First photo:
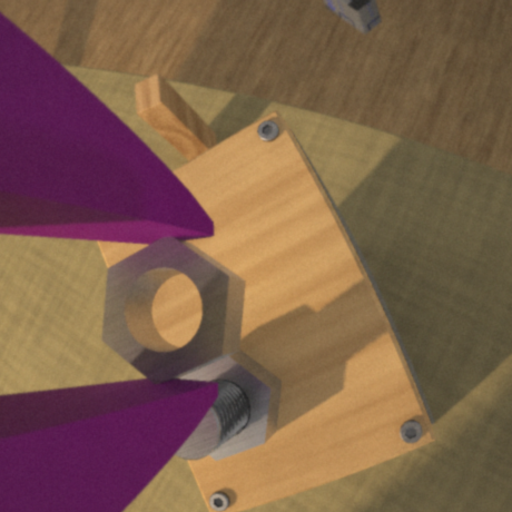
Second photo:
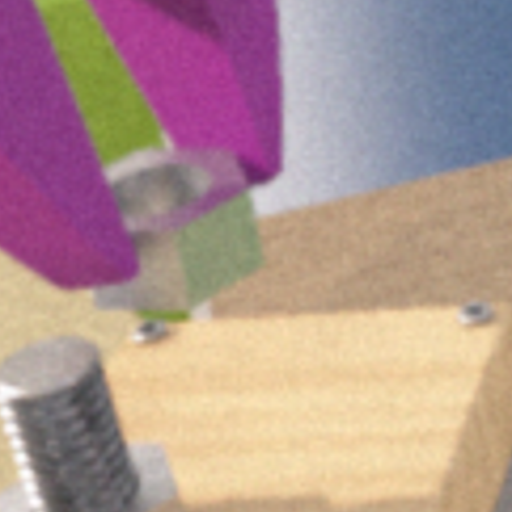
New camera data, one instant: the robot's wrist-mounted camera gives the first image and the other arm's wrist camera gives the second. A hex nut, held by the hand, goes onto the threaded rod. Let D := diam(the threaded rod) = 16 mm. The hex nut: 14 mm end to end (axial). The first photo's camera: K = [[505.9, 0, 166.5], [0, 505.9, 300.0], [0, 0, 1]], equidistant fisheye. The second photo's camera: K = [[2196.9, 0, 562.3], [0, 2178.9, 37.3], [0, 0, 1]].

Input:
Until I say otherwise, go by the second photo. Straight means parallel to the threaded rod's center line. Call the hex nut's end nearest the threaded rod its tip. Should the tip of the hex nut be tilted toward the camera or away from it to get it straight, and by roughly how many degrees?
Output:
Toward the camera, 2°

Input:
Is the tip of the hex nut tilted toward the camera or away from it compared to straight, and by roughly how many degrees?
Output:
Away from the camera, 2°

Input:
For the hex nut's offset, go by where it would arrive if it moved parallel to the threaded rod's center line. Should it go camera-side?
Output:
Yes.

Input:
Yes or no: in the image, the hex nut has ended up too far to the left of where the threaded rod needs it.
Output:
No

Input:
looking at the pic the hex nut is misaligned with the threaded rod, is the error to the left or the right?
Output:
to the right

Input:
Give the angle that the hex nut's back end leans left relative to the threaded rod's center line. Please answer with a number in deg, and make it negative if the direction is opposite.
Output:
-3

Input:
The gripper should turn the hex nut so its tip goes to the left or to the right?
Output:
So the tip goes to the right.
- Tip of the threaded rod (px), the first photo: (187, 428)
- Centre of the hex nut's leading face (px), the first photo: (186, 310)
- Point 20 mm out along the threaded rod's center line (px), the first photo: (145, 450)
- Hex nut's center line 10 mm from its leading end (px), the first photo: (169, 310)
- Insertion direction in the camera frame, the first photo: [0.43, 0.01, 0.90]
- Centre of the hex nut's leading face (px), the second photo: (172, 267)
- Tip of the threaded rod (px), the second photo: (45, 363)
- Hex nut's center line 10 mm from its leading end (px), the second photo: (160, 210)
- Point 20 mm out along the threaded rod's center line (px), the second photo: (7, 242)
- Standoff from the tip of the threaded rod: 1.1 mm
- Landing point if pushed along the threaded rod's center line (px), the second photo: (174, 273)
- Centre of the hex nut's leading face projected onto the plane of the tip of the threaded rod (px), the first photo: (188, 310)
